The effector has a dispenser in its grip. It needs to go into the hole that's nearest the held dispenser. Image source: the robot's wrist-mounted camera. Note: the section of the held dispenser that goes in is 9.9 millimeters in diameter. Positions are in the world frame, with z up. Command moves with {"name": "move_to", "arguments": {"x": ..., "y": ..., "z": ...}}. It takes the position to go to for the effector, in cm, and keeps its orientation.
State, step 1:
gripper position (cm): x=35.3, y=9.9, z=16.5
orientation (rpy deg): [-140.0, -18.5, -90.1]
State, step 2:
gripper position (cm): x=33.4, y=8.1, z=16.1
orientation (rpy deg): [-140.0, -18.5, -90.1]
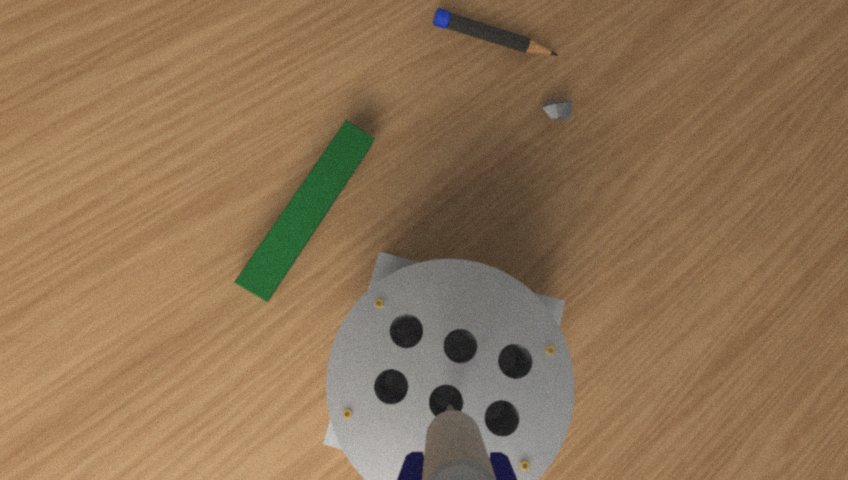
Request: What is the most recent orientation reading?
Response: [-140.0, -18.5, -90.1]
